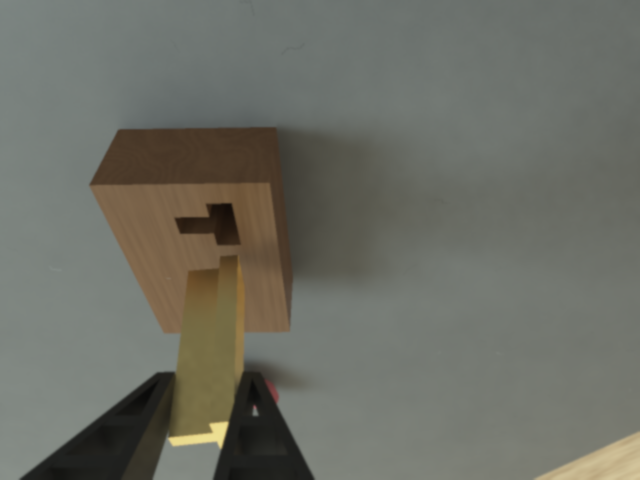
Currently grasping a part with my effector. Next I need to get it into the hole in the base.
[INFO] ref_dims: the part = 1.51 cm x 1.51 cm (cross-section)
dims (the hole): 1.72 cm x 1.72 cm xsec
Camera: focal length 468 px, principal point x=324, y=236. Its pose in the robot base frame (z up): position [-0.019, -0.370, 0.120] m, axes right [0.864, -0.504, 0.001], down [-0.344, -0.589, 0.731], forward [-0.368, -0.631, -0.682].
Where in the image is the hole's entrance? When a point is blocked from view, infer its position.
x=206, y=225
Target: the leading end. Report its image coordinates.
x=215, y=273
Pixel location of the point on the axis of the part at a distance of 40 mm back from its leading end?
x=206, y=403
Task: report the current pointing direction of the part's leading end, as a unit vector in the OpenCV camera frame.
[-0.11, -0.72, 0.69]
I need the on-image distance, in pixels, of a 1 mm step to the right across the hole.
3.6
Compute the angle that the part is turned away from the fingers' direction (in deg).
22°
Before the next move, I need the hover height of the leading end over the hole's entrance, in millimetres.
7 mm
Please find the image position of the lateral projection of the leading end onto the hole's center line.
x=202, y=244
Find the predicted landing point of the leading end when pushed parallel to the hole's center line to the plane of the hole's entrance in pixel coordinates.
x=219, y=254
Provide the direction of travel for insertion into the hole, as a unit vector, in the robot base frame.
[0.00, 0.00, -1.00]
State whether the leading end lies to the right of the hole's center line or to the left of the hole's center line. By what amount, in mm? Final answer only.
right, 5 mm
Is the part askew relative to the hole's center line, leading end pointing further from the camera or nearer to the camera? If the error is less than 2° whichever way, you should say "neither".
further
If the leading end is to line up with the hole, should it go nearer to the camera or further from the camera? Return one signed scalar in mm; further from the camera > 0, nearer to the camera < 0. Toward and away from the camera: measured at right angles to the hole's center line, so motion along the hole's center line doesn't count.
-12
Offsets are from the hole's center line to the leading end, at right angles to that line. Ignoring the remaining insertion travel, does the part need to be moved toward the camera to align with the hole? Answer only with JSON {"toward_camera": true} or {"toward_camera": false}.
{"toward_camera": true}
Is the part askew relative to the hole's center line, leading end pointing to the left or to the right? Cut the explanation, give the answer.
left
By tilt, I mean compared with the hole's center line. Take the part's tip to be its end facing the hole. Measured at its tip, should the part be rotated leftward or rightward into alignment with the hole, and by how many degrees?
Rightward, 6°
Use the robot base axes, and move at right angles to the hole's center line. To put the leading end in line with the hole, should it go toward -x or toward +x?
+x
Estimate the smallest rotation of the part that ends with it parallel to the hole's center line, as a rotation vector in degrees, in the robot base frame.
[-3, -6, 0]
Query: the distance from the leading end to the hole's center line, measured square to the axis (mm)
13 mm
